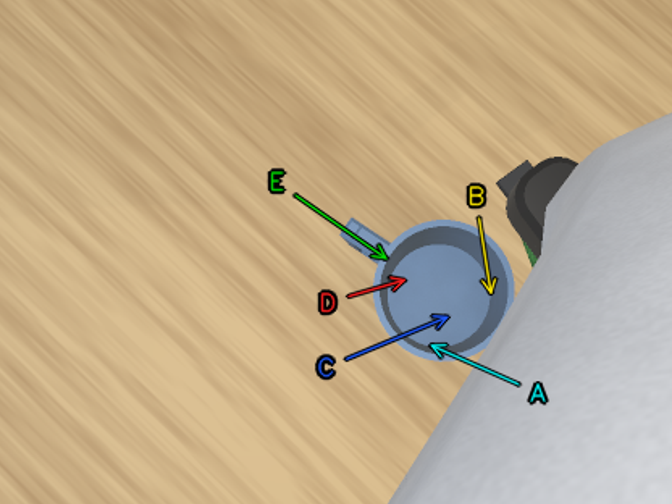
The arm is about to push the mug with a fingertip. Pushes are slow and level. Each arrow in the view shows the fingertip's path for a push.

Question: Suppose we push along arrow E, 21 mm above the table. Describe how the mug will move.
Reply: It slides along with almost no turn.
